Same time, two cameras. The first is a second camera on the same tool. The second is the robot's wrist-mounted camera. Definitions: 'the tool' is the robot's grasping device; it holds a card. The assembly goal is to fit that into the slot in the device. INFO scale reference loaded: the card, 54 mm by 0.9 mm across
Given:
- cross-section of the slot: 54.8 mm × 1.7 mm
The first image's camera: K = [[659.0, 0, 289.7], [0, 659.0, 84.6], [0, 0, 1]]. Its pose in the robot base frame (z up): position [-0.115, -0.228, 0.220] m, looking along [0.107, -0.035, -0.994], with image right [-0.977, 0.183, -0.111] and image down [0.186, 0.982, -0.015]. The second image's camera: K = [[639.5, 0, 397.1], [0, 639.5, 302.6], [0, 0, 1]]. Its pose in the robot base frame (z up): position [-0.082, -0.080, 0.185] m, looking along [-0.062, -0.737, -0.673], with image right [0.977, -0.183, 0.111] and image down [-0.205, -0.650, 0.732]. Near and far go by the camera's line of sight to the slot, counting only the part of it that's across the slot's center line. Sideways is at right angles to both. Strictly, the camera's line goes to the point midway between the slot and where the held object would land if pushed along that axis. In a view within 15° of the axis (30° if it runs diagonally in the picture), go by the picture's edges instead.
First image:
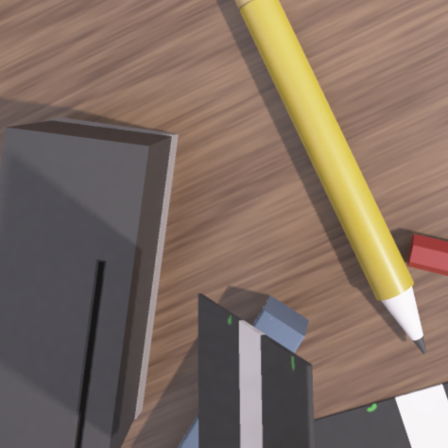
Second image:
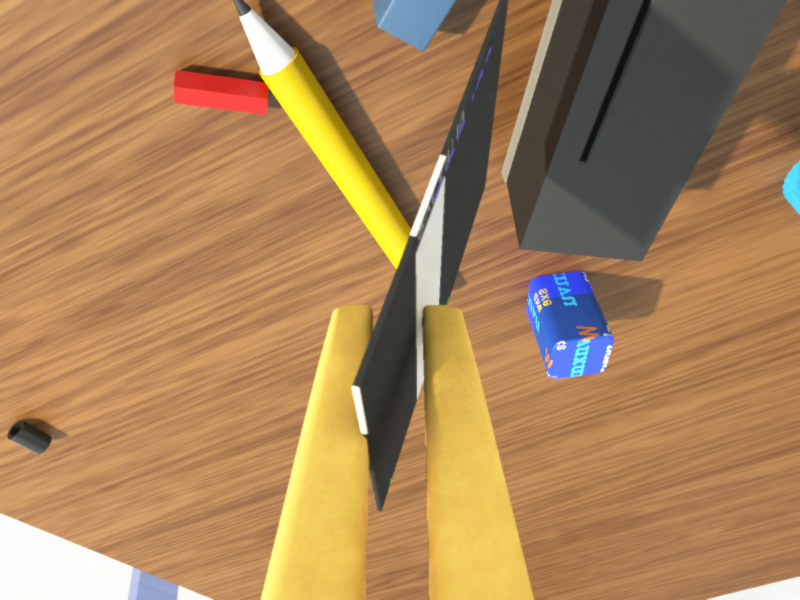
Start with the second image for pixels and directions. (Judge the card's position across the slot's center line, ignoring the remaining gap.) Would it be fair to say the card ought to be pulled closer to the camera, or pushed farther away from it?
pushed

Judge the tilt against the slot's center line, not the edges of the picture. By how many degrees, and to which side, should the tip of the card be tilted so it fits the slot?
20° to the left

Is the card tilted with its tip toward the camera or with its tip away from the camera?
It's tilted 2° with its tip toward the camera.

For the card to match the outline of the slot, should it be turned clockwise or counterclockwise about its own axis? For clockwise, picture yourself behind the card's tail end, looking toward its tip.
clockwise

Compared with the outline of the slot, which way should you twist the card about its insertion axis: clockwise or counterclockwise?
Twist it clockwise.
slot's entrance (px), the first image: (88, 359)
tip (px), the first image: (199, 407)
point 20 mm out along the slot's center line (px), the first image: (63, 393)
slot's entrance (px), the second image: (621, 69)
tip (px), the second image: (494, 100)
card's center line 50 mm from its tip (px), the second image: (433, 278)
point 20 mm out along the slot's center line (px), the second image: (642, 111)
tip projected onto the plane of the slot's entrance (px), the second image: (485, 57)
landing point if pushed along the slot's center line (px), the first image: (210, 370)
